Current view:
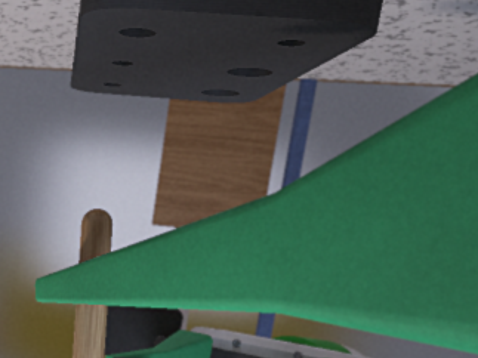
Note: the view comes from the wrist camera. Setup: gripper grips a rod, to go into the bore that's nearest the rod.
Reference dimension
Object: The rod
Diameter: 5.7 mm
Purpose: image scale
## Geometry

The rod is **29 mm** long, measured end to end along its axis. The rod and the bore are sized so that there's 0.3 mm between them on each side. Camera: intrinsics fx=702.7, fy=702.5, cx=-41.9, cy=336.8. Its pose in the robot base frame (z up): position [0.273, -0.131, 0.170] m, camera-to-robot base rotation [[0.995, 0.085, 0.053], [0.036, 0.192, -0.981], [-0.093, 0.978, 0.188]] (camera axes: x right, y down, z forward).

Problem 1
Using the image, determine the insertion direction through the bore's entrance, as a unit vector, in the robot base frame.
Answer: [0.00, 0.00, -1.00]

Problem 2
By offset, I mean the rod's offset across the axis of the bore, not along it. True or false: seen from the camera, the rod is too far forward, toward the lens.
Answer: True

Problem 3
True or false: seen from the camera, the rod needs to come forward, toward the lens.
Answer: False

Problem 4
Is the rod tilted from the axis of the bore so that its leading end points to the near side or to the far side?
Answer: far side

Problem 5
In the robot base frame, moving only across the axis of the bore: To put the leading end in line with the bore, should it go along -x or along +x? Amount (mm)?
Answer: +x, 3.2 mm

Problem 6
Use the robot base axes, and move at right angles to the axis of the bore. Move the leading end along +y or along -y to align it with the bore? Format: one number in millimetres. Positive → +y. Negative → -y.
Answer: -1.2

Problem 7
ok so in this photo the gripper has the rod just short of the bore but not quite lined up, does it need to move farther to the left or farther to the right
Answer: farther to the right

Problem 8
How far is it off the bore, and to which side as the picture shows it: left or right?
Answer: 2.8 mm to the left

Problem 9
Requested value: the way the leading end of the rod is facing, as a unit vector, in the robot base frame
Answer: [-0.04, -0.10, -0.99]

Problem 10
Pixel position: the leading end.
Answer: (97,208)

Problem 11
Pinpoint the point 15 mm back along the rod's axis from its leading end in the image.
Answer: (92,291)

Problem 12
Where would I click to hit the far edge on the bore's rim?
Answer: (136,37)

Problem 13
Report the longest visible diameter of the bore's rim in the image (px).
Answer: 37 px

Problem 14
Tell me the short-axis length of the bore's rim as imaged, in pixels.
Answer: 9 px

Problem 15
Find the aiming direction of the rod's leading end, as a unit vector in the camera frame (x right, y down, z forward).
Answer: [0.05, -0.99, -0.09]

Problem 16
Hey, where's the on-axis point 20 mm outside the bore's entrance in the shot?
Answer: (121,149)

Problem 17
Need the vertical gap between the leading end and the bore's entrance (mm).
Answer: 30.9 mm

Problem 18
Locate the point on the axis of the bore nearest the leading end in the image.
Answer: (113,210)

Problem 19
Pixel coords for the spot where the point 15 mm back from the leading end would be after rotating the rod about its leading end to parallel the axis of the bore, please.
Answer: (87,290)

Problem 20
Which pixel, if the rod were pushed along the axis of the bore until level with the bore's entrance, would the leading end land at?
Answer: (121,29)

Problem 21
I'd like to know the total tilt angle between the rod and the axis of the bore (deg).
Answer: 6 deg
